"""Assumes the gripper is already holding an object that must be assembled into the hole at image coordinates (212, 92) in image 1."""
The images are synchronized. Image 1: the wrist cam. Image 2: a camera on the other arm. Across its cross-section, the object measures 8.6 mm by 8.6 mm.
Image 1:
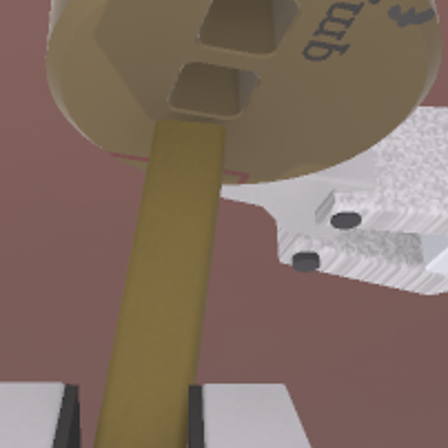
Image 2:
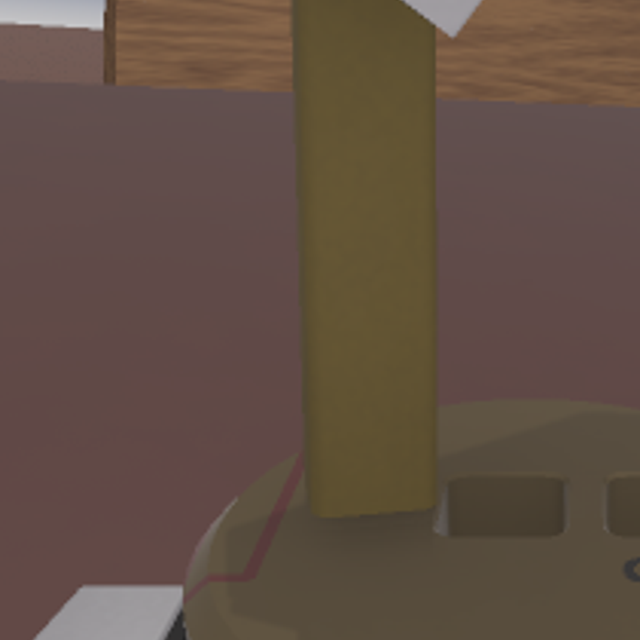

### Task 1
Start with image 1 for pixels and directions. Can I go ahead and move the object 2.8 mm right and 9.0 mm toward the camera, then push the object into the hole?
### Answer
Not yet. Tilt the object's rear end 8° right and 4° away from the camera, pivoting on its leading end. Turn it 17° clockwise, as seen from its rear end. Then make that move, and guide it straight in.
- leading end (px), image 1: (190, 143)
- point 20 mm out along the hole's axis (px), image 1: (217, 247)
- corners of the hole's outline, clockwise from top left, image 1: (186, 61), (262, 75), (236, 120), (165, 108)
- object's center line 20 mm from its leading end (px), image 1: (167, 286)
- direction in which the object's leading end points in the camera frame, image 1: [0.15, -0.80, 0.58]
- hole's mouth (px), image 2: (503, 502)
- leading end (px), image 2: (370, 491)
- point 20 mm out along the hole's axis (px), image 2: (496, 230)
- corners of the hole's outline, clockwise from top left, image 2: (447, 473), (566, 473), (565, 535), (433, 535)
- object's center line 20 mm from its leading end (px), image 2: (365, 207)
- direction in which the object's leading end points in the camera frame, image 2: [-0.02, 0.98, 0.21]
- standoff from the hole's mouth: 0.9 mm
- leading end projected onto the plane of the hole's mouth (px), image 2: (370, 503)
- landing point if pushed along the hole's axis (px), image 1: (190, 137)
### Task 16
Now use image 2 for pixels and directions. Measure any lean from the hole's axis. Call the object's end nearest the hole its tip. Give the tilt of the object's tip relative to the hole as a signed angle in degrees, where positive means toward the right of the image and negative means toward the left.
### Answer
-2°
